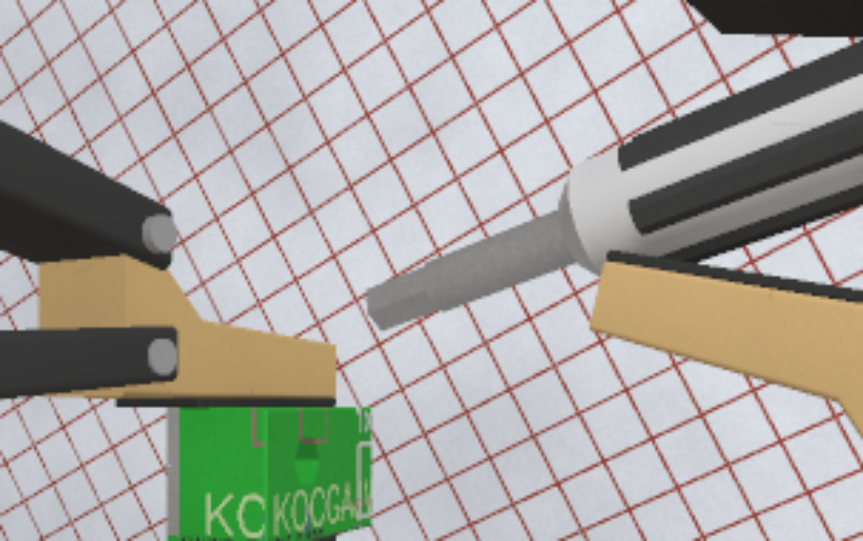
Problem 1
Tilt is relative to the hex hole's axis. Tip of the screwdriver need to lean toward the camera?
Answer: Yes
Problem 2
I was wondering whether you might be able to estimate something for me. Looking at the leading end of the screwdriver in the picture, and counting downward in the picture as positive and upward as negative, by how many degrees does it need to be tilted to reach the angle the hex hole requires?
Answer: -16°
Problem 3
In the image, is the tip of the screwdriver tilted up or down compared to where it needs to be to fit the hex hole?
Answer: down
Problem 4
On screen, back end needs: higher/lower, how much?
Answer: Lower, 16°
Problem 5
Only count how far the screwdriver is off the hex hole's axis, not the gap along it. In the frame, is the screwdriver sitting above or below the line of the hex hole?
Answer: Above
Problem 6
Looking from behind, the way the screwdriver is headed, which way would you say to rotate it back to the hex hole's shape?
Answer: Clockwise.
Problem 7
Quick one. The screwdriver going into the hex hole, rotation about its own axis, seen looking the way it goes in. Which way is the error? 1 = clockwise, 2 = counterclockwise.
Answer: 2
